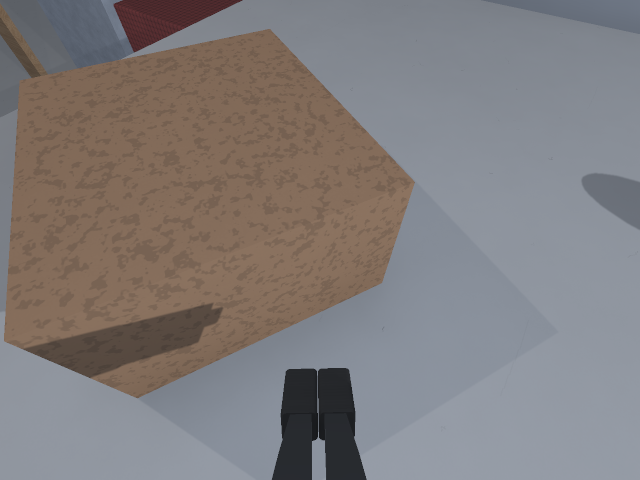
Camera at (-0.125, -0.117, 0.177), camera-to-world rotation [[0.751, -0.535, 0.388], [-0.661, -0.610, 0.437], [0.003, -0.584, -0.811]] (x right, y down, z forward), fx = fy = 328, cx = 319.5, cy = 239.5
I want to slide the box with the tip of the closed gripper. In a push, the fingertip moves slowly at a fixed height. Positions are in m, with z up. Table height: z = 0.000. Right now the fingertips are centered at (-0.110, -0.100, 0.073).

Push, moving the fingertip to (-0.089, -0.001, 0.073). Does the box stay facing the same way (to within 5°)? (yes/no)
yes

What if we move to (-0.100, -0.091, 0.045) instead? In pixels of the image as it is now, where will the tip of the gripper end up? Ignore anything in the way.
(322, 363)

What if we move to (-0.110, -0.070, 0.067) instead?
(262, 318)
